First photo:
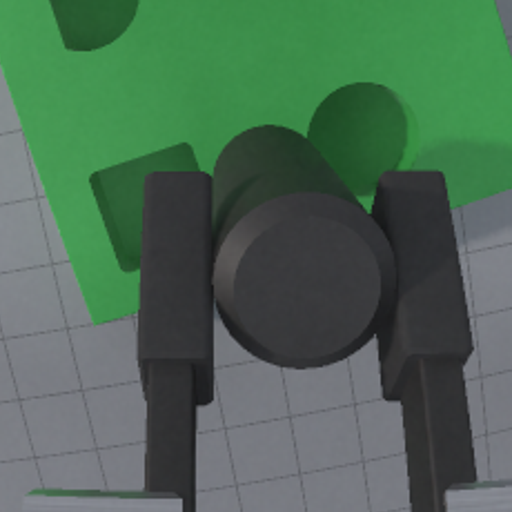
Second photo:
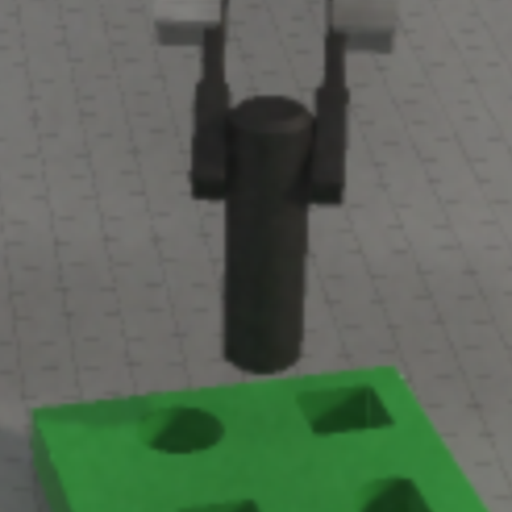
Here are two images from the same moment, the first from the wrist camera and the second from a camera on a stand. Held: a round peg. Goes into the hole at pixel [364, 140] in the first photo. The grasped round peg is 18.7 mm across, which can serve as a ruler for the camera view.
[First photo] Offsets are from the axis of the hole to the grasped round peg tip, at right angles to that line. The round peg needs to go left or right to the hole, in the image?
Right
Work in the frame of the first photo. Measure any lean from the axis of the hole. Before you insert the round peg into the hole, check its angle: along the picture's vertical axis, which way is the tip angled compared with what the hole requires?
Up
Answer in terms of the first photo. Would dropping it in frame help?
No
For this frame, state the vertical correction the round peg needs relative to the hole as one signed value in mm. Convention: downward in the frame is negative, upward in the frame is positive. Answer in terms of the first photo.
+5.0 mm
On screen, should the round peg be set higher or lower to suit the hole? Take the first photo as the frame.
higher
